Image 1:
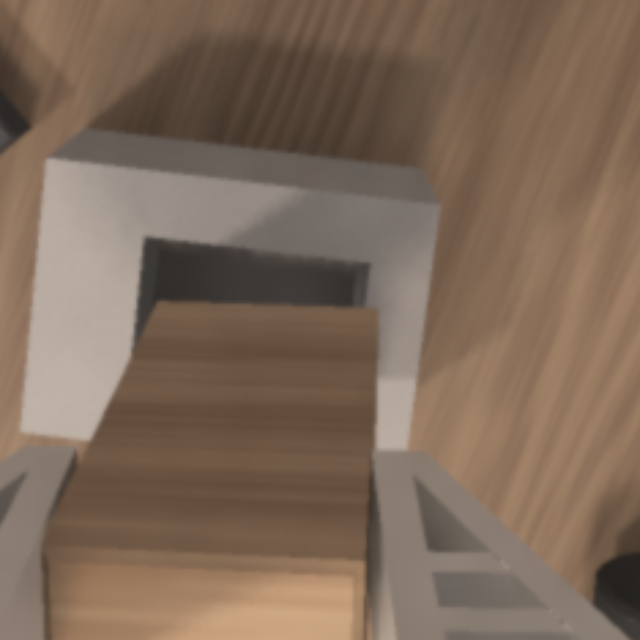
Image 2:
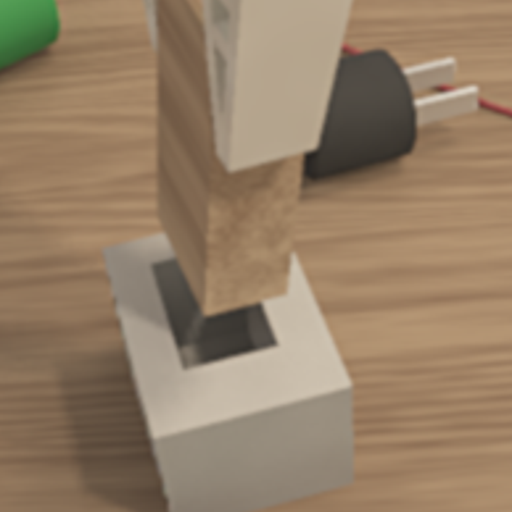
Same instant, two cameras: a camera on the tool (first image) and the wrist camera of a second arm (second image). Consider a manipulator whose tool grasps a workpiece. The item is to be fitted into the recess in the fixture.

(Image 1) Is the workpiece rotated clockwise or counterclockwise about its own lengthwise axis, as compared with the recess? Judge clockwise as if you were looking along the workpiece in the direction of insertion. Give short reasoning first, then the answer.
Across its leading end, its midline runs from [167, 360] to [370, 367]
Matched to the recess, that would run from [168, 349] to [369, 377]
So it's rolled about 6° counterclockwise
Final answer: counterclockwise

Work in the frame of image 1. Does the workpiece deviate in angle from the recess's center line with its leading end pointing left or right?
right

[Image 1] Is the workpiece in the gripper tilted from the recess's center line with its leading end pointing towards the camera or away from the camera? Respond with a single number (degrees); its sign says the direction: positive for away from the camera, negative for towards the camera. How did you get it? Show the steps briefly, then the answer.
If it were straight, the workpiece would be seen about 16° from end-on
It's seen about 23° from end-on
Its back end leans 23 - 16 = 7° away from the camera, so its leading end points towards the camera
Final answer: -7

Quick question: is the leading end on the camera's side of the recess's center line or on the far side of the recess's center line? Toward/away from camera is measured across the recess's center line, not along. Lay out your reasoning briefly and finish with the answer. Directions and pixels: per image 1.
Image 1: leading end at [268, 363], recess at [249, 318]
Image 2: leading end at [220, 258], recess at [212, 303]
Let g be the gap along the axis, d the offset away from image 1's camera, and s the offset to the right in image 1
s ≈ 2.9 mm
In image 1 it looks 4.8 mm out along the axis: 0.25 g + 0.97 d - 0.03 s = 4.8
In image 2 it looks 7.8 mm out along the axis: 0.69 g + 0.1 d + 0.72 s = 7.8
Solving: g = 7.8 mm, d = 3.0 mm
Final answer: far side

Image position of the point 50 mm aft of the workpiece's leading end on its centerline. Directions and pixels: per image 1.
[213, 592]

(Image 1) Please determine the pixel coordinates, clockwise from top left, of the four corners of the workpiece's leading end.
[166, 306], [371, 312], [369, 420], [168, 412]

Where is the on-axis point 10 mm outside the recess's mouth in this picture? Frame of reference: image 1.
[245, 340]

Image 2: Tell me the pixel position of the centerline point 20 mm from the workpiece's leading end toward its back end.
[224, 175]

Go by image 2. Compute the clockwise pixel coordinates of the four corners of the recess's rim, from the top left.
[150, 263], [238, 242], [279, 346], [183, 370]

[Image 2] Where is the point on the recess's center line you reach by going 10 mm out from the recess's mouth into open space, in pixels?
[206, 264]

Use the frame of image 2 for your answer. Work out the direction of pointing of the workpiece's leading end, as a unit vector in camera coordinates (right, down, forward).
[-0.09, 0.66, 0.74]

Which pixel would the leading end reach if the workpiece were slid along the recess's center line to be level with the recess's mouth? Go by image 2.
[224, 288]

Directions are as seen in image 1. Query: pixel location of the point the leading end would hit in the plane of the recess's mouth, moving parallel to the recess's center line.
[270, 345]

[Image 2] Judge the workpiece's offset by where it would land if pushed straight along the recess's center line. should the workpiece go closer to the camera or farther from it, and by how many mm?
closer to the camera, 3.4 mm
